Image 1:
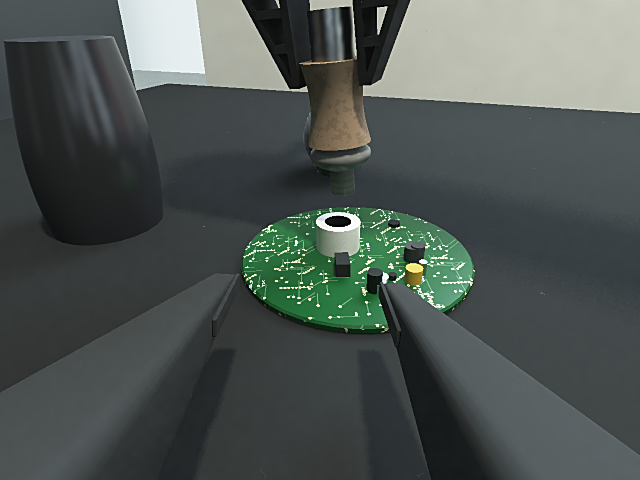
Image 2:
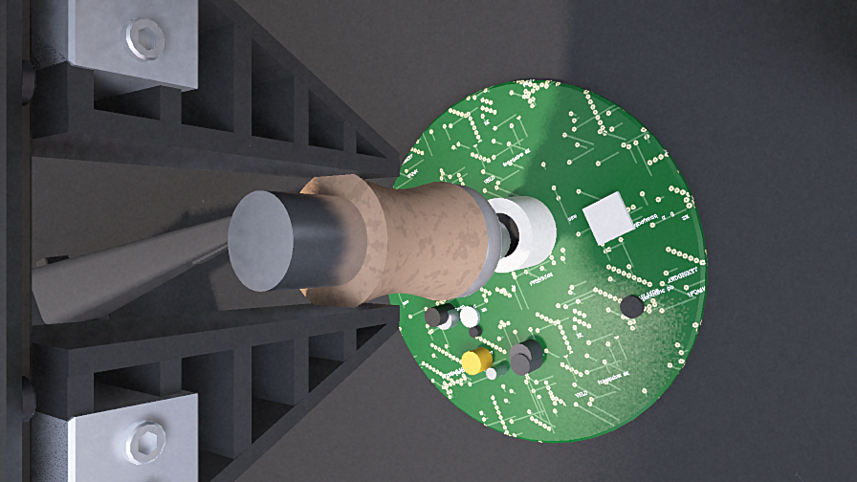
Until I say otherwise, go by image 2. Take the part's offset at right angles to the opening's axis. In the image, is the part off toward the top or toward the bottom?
Bottom

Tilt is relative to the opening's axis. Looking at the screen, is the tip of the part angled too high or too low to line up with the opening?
Too low

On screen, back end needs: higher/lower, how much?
Lower, 5°

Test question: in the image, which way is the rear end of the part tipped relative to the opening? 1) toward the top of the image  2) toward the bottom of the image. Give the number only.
1

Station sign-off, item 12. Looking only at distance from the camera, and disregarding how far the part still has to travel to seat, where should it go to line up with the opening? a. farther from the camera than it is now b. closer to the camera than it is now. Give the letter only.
a
